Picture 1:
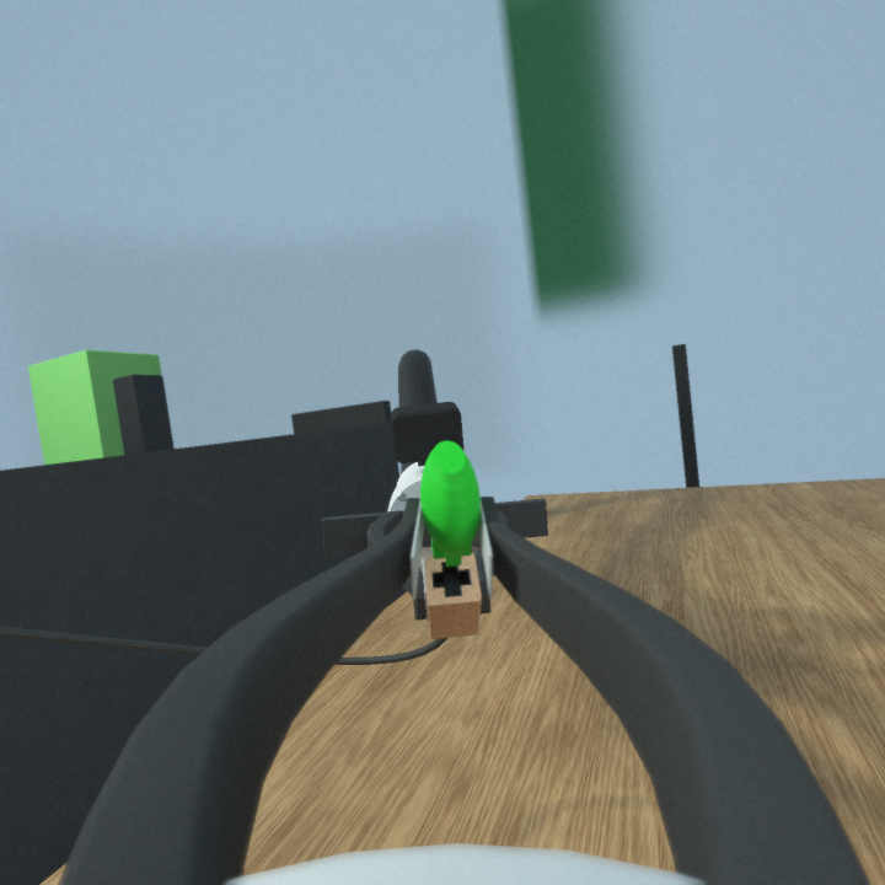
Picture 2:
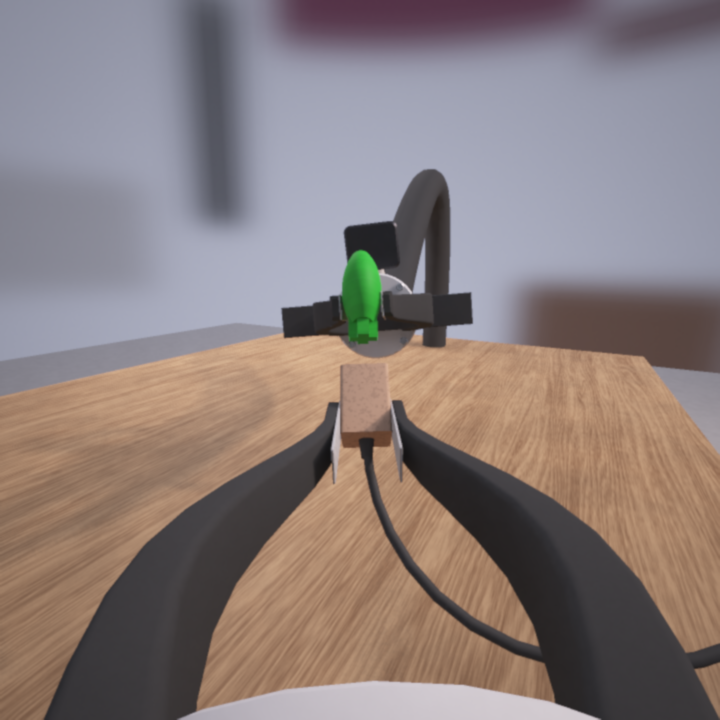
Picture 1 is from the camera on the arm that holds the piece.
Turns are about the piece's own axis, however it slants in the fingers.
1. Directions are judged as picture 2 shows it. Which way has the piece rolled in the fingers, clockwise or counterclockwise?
clockwise
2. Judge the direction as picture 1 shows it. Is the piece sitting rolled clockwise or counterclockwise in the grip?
counterclockwise
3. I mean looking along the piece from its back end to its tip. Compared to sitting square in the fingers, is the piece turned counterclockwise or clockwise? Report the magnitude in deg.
counterclockwise, 7 degrees
